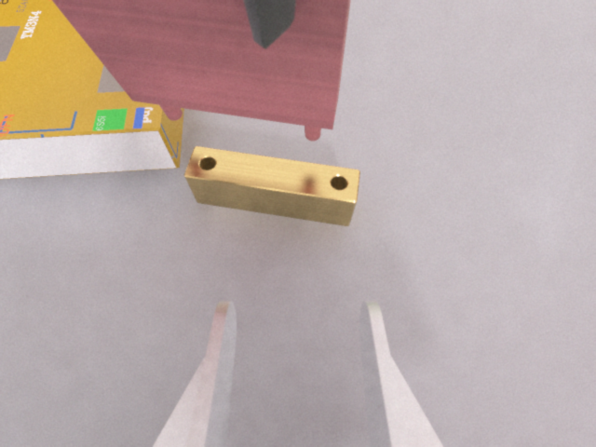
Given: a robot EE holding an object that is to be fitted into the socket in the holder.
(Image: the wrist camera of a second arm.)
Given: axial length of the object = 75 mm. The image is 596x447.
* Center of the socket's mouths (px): x=272, y=172
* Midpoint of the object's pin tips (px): x=243, y=124
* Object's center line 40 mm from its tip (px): x=207, y=20
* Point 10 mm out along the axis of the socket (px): x=270, y=153
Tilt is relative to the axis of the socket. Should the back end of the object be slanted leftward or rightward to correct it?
It should be slanted rightward.
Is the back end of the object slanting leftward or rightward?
It slants leftward.
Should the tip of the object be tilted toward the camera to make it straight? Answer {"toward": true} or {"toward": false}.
{"toward": true}
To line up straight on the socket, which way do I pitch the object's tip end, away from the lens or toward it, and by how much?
Toward the lens, 11.0°
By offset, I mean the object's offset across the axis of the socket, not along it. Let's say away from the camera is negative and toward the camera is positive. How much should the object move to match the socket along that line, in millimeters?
+11 mm
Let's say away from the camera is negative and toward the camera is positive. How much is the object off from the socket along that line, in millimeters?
-11 mm
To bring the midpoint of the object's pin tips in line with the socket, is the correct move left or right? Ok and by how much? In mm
Right, 7 mm
